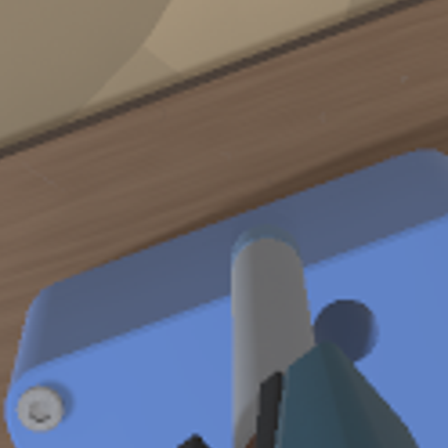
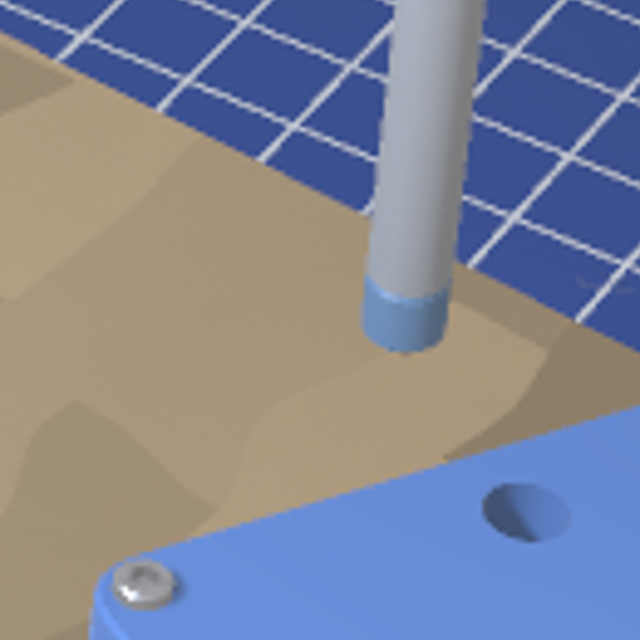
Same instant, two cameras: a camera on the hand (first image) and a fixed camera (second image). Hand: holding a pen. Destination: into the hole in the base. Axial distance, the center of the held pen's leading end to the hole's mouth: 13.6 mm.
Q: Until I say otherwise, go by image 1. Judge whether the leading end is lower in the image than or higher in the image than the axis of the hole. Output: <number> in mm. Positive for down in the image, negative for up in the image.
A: -14

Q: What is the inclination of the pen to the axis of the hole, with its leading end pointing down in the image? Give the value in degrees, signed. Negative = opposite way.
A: -2

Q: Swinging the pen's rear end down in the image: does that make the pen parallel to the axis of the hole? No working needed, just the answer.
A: no

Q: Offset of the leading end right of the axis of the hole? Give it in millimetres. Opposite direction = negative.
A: -12
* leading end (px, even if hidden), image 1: (266, 256)
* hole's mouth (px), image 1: (345, 331)
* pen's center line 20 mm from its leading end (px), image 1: (269, 297)
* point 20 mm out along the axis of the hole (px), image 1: (362, 371)
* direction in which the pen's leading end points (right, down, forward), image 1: [-0.05, -0.34, 0.94]
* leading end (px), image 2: (402, 331)
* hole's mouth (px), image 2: (526, 511)
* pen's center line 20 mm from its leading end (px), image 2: (419, 186)
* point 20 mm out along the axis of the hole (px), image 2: (553, 366)
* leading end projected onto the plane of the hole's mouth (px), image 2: (386, 428)
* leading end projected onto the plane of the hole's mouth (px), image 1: (259, 234)
